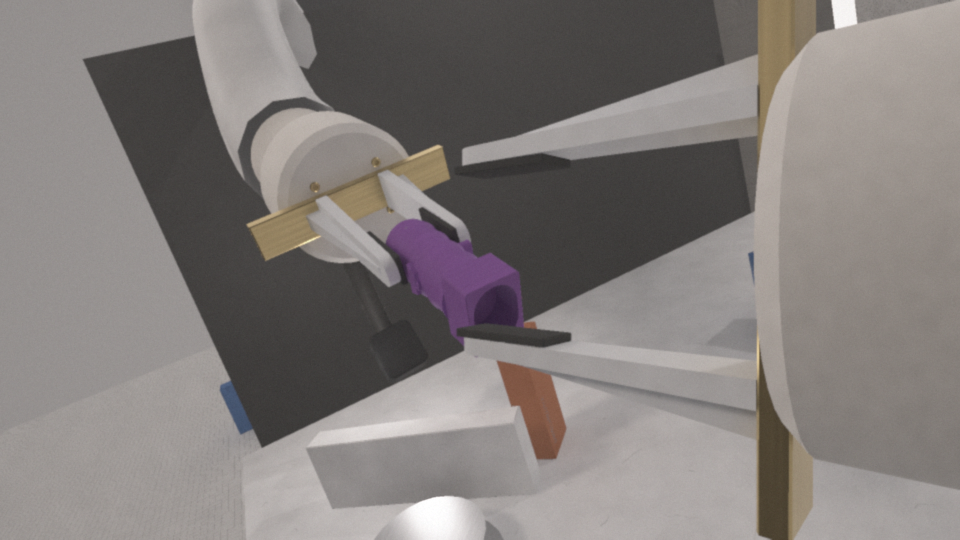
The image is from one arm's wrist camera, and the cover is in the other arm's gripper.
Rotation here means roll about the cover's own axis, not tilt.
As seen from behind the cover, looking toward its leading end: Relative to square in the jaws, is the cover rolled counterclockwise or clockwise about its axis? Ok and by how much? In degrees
counterclockwise, 4°
